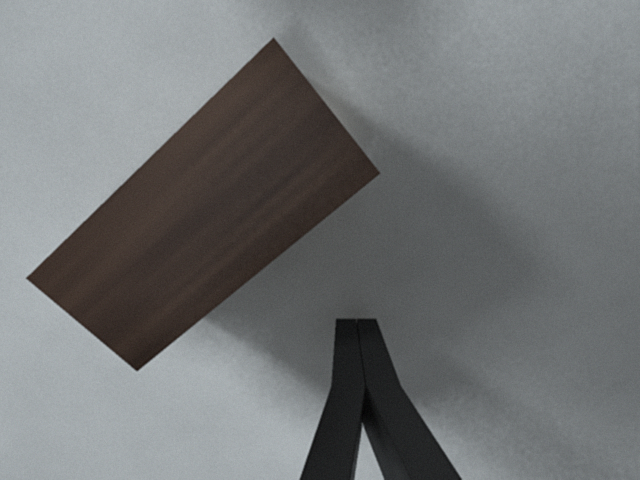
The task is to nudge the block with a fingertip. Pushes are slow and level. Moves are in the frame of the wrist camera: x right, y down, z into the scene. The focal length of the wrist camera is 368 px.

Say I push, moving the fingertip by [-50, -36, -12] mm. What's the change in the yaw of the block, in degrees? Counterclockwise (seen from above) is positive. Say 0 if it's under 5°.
-50

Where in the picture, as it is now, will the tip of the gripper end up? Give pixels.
[146, 199]

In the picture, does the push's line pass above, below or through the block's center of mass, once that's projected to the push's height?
Below it
